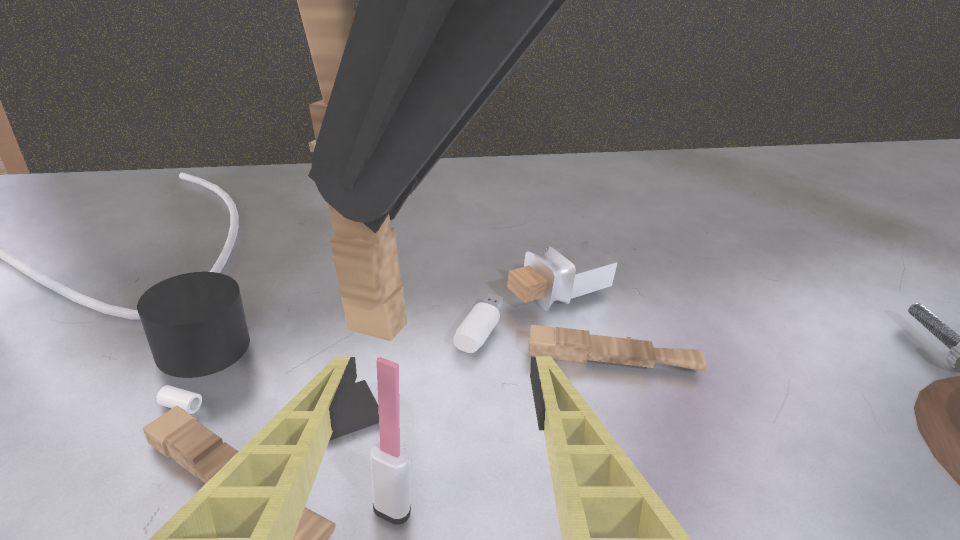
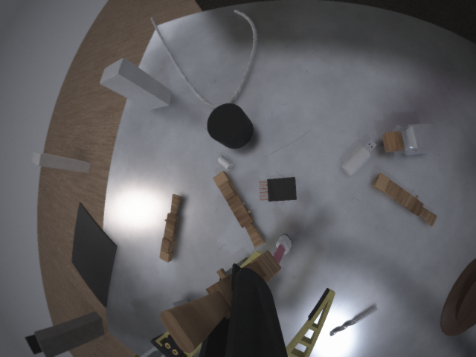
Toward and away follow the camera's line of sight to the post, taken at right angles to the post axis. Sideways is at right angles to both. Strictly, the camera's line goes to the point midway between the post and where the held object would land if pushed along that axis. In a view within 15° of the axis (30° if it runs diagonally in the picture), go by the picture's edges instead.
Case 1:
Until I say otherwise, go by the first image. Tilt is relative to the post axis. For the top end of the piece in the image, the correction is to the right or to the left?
right
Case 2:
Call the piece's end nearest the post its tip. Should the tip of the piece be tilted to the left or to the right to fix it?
The tip should be tilted to the left.
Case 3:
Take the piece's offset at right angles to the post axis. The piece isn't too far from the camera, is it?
Yes, it is.
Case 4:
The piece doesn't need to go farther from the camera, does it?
No, it doesn't.
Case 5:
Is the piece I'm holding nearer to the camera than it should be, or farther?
It's farther than it should be.
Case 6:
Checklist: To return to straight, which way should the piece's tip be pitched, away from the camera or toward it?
The tip should be pitched 2° away from the camera.
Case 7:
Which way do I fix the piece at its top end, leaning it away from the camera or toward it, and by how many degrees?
Toward the camera, 2°
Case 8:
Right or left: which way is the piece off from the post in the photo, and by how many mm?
Left, 2.4 mm
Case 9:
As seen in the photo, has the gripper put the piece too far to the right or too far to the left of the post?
It has put it too far to the left.
